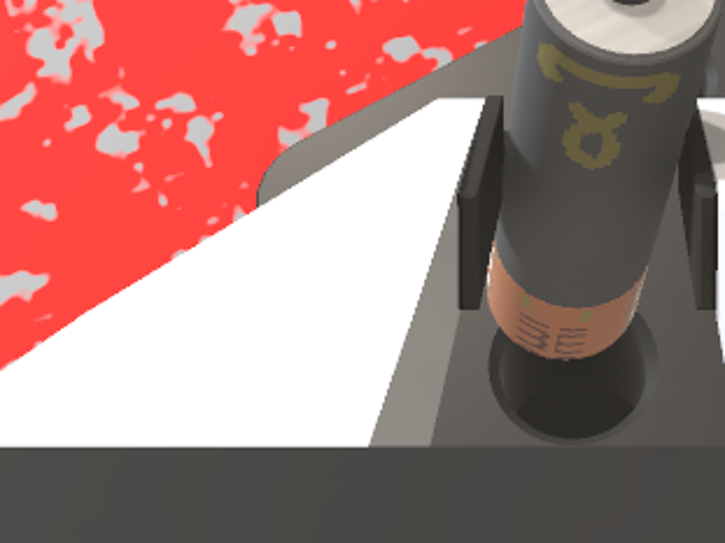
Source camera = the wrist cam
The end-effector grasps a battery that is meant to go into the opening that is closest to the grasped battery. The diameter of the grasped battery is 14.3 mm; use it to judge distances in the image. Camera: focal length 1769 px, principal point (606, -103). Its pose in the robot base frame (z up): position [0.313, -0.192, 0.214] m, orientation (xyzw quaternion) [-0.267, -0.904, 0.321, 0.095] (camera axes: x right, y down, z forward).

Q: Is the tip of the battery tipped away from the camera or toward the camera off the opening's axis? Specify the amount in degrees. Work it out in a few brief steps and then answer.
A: If it were straight, the battery would be seen about 27° from end-on
It's seen about 27° from end-on
Its upper end leans 27 - 27 = 0°
Final answer: 0°
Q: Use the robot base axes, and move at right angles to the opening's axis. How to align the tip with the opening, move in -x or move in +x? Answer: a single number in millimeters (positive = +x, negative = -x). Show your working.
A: Move right ≈ 0.9 mm, along [-0.86, 0.50, 0.00]
Move away from the camera ≈ 3.4 mm, along [-0.50, -0.86, 0.00]
x: 0.9 × -0.86 + 3.4 × -0.5 = -2.5 mm
Final answer: -2.5
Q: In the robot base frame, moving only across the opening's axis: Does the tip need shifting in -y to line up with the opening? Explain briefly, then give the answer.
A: Move right ≈ 0.9 mm, along [-0.86, 0.50, 0.00]
Move away from the camera ≈ 3.4 mm, along [-0.50, -0.86, 0.00]
y: 0.9 × 0.5 + 3.4 × -0.86 = -2.5 mm
Final answer: yes
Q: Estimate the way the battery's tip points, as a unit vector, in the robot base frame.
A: [0.09, -0.07, -0.99]
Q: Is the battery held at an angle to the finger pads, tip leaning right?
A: no
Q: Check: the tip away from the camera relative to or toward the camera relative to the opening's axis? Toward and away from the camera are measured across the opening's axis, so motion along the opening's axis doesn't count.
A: toward
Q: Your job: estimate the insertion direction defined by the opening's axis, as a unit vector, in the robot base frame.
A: [0.00, 0.00, -1.00]
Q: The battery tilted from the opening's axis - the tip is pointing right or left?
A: left
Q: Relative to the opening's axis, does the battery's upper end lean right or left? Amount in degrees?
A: 7° right
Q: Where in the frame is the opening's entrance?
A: (573, 362)
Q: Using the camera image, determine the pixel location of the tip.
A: (562, 289)
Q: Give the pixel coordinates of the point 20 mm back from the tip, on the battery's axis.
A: (584, 184)
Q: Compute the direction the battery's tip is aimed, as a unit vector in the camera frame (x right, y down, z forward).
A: [-0.11, 0.62, 0.77]
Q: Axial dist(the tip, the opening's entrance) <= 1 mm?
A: no
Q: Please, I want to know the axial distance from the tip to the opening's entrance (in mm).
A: 23.8
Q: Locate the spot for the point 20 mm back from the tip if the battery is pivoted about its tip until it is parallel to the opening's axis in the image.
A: (557, 182)
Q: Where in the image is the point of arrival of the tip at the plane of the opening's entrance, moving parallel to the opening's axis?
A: (566, 393)
